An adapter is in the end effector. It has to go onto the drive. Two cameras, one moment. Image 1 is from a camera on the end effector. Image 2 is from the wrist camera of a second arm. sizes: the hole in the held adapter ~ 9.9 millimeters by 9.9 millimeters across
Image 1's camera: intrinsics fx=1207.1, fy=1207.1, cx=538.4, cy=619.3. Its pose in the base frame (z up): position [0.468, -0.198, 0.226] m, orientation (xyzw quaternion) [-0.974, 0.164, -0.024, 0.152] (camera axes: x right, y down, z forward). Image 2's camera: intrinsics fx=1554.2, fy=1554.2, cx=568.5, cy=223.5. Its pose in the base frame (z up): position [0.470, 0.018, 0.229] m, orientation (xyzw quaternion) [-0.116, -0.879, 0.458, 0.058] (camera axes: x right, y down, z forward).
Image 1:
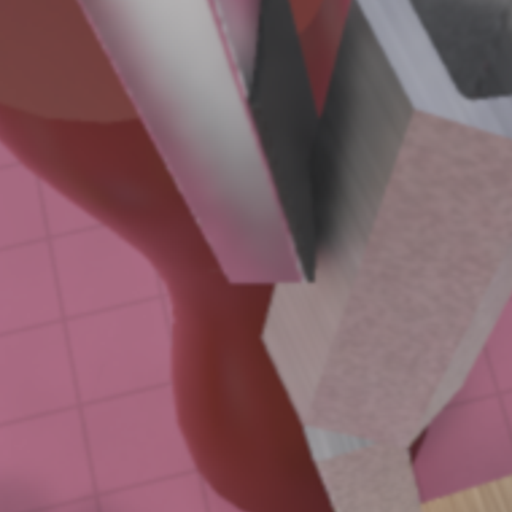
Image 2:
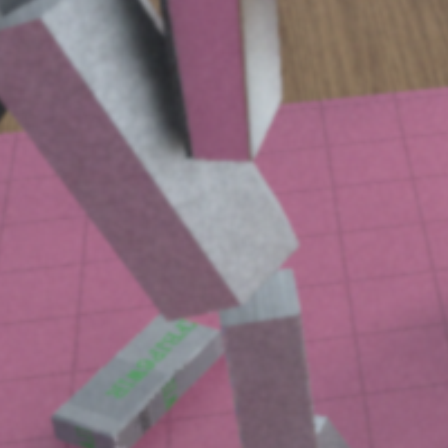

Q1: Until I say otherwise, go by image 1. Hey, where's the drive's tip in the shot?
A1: [346, 409]
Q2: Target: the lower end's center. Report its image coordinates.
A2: [363, 364]
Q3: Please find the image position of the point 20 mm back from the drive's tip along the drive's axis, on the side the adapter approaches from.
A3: [311, 301]
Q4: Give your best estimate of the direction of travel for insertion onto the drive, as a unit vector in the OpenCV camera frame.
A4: [0.00, 0.30, 0.95]
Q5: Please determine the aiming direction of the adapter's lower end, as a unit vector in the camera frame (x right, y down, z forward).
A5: [-0.35, 0.38, 0.86]
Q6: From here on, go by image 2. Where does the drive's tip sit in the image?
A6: [257, 296]
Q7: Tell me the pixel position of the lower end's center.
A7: [226, 263]
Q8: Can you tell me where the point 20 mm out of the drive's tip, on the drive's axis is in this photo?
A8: [236, 156]
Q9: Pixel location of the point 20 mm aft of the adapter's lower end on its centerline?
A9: [137, 135]
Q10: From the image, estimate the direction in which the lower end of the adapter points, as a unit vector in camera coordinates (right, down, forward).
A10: [0.36, 0.72, 0.59]
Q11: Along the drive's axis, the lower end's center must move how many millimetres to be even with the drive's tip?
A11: 6.1 mm
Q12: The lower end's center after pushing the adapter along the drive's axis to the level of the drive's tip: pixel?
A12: [233, 304]
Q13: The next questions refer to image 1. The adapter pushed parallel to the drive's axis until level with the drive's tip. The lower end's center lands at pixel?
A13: [372, 393]
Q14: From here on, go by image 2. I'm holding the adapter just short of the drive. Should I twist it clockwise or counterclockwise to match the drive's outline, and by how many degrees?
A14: Clockwise, 7.7 degrees.
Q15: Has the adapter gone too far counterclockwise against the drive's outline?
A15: Yes
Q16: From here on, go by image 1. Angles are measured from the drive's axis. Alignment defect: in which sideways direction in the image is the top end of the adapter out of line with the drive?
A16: Right
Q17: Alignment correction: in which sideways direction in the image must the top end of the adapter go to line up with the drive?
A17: Left
